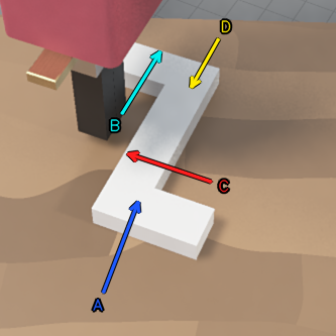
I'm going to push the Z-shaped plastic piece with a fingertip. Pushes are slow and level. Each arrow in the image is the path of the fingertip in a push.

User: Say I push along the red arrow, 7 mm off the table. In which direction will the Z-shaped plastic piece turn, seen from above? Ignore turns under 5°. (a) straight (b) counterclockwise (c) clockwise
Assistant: c
